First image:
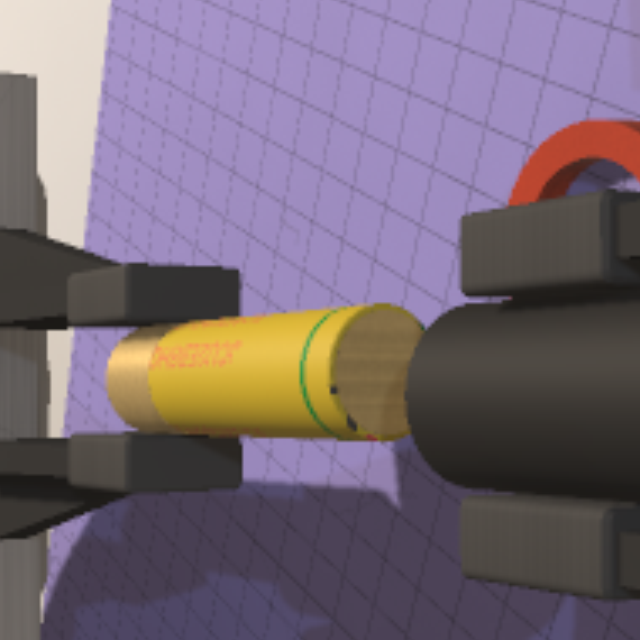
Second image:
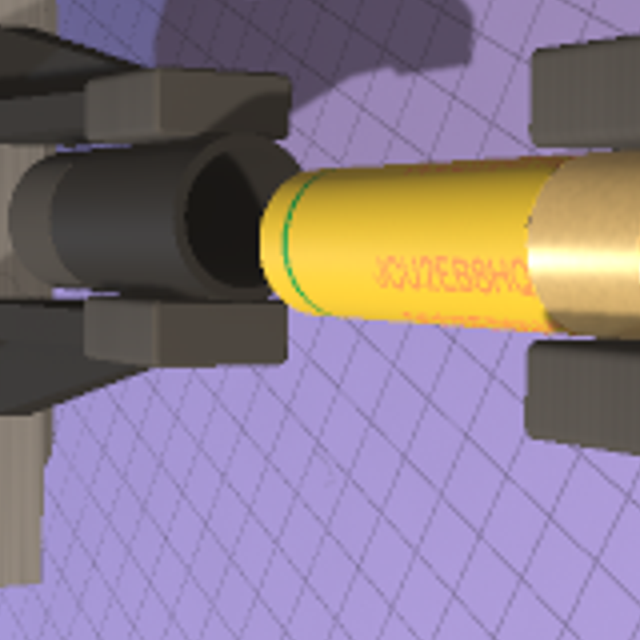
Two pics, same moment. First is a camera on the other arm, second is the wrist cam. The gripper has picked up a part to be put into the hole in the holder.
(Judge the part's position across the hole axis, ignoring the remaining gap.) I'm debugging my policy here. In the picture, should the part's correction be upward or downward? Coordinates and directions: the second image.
Upward
